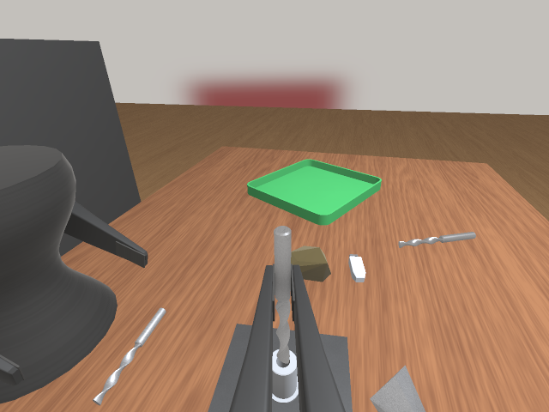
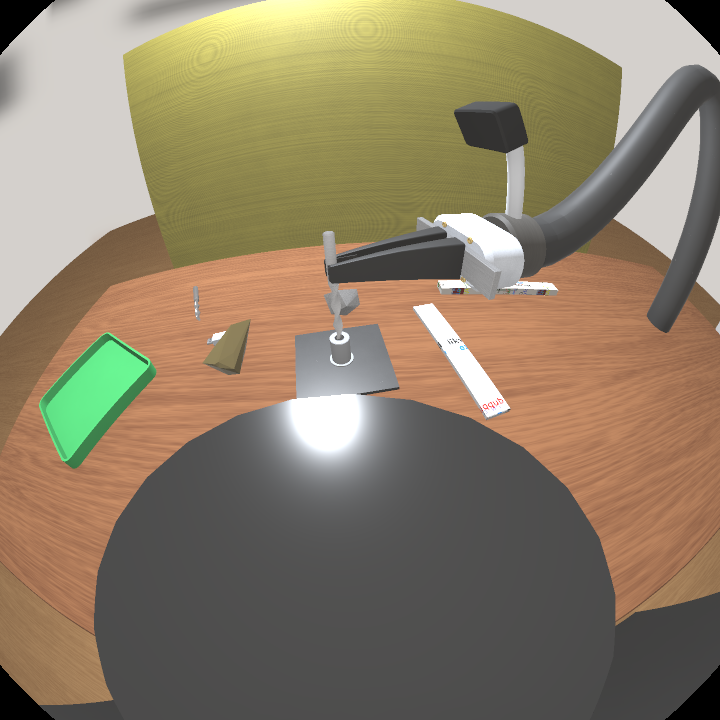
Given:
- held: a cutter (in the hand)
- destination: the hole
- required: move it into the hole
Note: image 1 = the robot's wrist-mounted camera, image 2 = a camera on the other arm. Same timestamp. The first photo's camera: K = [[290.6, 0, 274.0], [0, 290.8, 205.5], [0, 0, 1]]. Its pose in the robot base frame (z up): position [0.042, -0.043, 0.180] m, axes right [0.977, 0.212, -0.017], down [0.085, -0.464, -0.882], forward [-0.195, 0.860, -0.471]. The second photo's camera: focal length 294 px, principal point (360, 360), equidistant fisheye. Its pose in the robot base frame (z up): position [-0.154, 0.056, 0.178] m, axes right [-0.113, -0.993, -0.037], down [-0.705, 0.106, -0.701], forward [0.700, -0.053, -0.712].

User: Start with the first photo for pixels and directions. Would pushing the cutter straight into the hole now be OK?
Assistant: Yes. It's lined up and straight, so slide it straight in.
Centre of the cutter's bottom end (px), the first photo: (283, 359)
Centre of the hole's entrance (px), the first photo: (283, 361)
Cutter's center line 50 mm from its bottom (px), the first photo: (282, 292)
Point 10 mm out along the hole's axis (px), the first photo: (283, 349)
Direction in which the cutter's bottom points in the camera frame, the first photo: [0.02, 0.88, 0.47]
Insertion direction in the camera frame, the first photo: [0.02, 0.88, 0.47]
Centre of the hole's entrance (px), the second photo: (339, 337)
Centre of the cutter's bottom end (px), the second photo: (339, 336)
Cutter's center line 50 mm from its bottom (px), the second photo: (333, 281)
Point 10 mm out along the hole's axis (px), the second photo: (338, 327)
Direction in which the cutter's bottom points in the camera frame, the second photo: [0.04, 0.70, 0.71]
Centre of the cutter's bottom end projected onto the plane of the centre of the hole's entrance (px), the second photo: (339, 337)
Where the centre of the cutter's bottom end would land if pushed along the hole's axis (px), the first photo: (283, 360)
